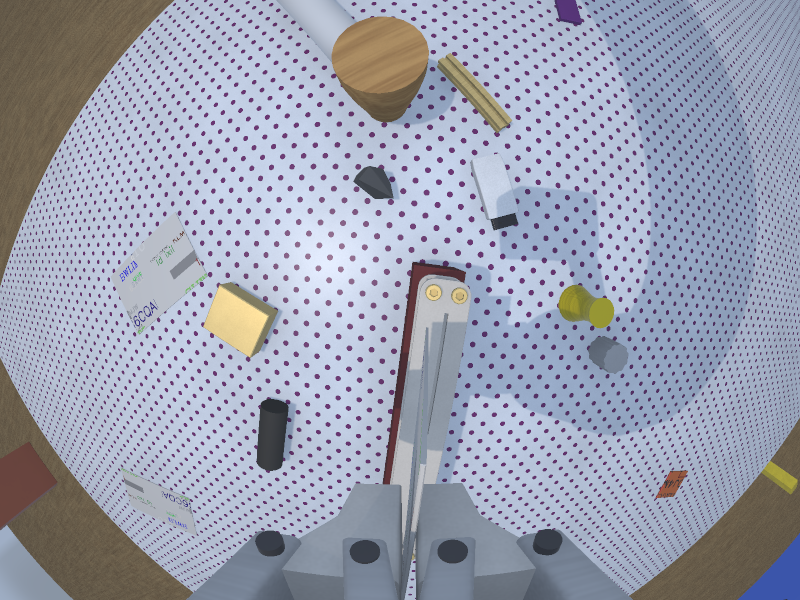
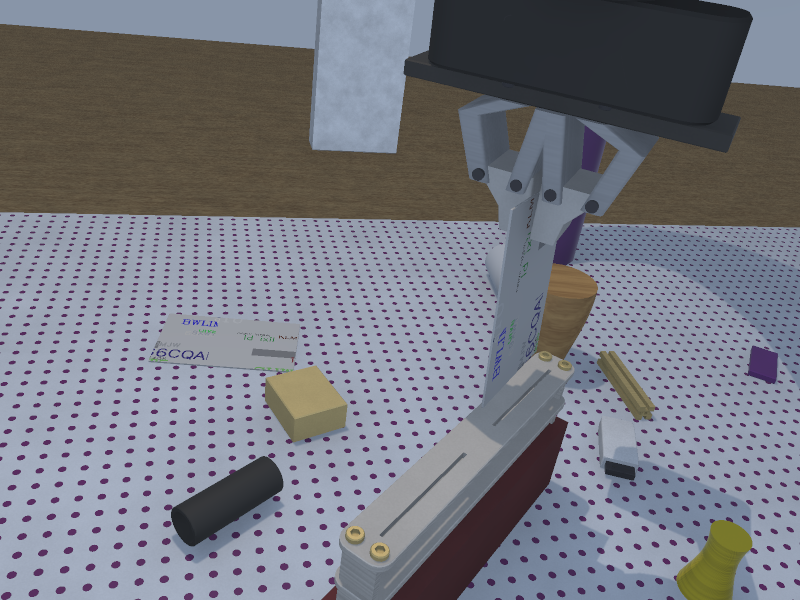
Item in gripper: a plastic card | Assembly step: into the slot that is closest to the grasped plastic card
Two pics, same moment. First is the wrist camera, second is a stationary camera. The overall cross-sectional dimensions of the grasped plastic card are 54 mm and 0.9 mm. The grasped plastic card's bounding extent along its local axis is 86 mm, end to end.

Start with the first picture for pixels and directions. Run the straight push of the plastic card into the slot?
Not yet. Swing the plastic card's rear end 4° right, pivoting on its tip. Roll it 3° clockwise, as seen from its rear end. Move the plastic card 0.0074 m right and 0.0021 m to the near side. Then push it straight in.
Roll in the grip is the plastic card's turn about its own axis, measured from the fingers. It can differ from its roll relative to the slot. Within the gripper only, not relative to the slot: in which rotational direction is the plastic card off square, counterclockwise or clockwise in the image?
Clockwise
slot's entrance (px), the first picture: (436, 377)
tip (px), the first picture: (420, 393)
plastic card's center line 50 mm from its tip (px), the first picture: (415, 468)
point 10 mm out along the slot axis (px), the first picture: (438, 386)
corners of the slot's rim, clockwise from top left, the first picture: (444, 314), (448, 315), (428, 433), (424, 432)
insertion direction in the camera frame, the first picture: [0.01, -0.15, 0.99]
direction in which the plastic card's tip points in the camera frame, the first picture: [0.08, -0.15, 0.99]
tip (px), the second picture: (510, 377)
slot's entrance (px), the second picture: (523, 396)
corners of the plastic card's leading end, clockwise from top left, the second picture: (533, 352), (535, 352), (484, 406), (482, 405)
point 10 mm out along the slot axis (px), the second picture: (528, 377)
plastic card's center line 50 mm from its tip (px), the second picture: (527, 274)
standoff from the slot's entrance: 0.0088 m
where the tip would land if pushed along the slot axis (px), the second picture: (506, 393)
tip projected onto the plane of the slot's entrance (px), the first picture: (419, 385)
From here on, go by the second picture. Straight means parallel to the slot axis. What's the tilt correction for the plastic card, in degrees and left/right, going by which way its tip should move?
4° left
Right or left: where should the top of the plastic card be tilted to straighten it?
right
